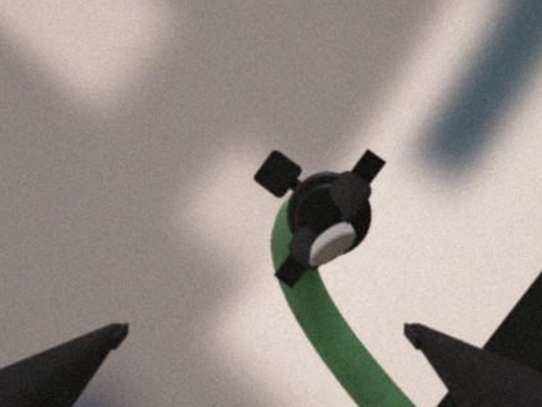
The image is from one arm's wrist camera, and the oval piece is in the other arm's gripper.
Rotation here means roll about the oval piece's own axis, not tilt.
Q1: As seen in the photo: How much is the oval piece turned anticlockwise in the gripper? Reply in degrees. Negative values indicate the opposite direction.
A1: -18

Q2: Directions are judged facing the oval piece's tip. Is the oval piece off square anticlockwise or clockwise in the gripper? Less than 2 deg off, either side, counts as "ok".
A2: clockwise

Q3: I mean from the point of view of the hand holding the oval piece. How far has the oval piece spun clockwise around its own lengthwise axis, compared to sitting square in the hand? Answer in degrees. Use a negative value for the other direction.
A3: -18

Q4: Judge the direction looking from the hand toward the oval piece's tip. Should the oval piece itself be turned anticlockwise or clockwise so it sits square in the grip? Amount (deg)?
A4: 18 deg clockwise
